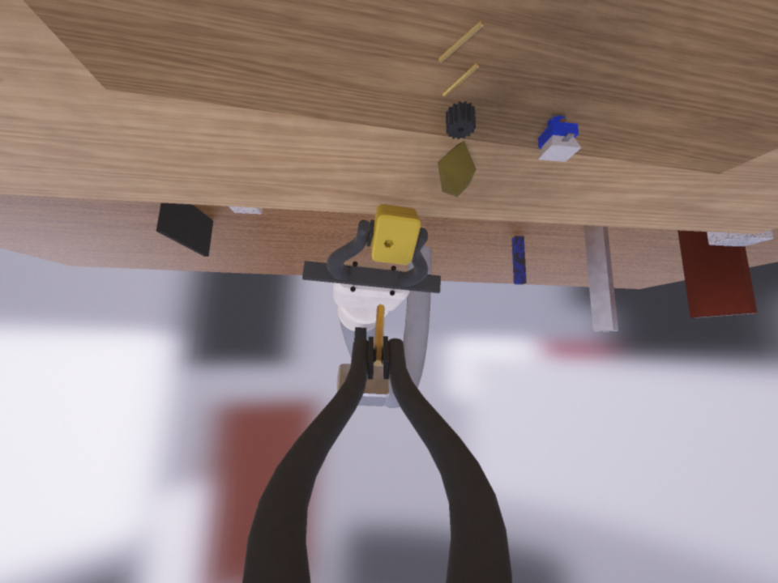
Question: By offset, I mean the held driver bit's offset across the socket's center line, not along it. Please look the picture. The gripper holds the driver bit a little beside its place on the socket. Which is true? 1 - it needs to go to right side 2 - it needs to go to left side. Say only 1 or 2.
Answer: 1
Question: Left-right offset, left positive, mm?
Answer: 7 mm
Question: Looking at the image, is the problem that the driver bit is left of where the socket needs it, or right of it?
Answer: It's left of it.
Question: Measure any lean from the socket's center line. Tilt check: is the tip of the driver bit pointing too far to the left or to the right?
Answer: right
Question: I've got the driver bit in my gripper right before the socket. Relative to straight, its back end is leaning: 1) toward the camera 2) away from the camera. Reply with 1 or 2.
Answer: 1
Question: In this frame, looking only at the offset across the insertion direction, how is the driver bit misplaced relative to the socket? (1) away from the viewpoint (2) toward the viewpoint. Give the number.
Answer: 1
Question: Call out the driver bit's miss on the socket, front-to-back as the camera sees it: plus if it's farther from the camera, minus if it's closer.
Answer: +22 mm
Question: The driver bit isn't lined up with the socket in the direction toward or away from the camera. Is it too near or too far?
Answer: Too far
